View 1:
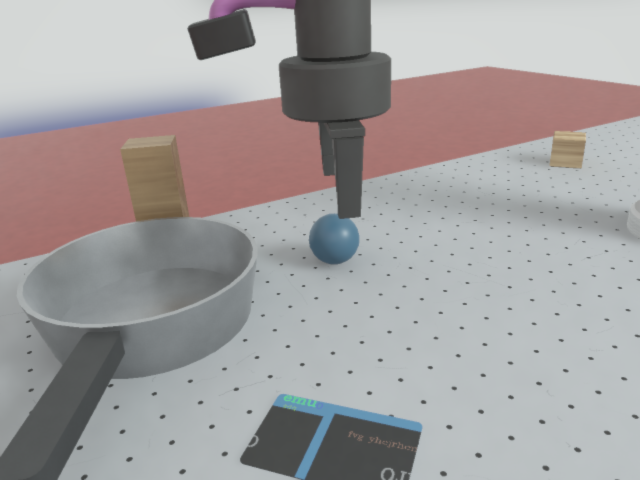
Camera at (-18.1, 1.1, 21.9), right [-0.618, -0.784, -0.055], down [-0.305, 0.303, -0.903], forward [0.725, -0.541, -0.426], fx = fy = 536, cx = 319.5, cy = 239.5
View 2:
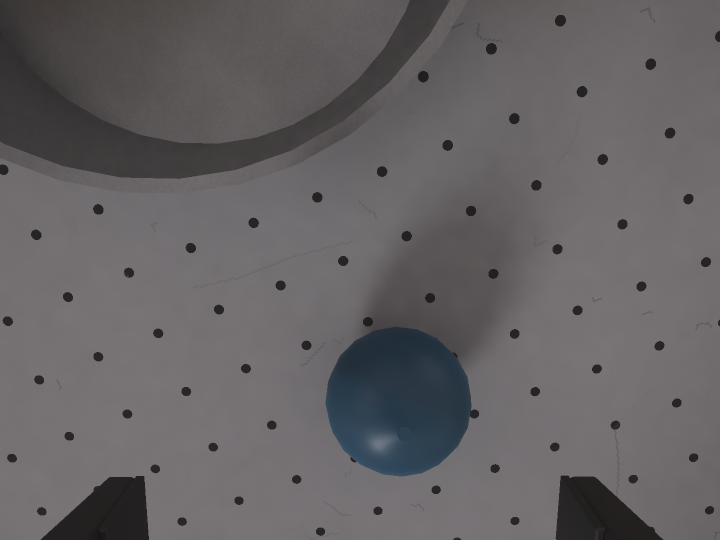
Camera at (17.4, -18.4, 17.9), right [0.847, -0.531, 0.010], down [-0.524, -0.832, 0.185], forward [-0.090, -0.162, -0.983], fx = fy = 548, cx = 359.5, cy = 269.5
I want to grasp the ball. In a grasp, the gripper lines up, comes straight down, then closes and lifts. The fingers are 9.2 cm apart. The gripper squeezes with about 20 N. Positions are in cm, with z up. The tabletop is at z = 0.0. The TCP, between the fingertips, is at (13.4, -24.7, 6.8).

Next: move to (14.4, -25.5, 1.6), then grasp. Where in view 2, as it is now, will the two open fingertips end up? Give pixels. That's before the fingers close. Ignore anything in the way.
(248, 410) and (536, 410)

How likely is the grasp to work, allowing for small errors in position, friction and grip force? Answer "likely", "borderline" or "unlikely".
likely

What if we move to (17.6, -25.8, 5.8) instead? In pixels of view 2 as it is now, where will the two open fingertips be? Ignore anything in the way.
(332, 432) and (714, 433)

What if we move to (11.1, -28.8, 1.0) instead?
(225, 527) and (493, 526)
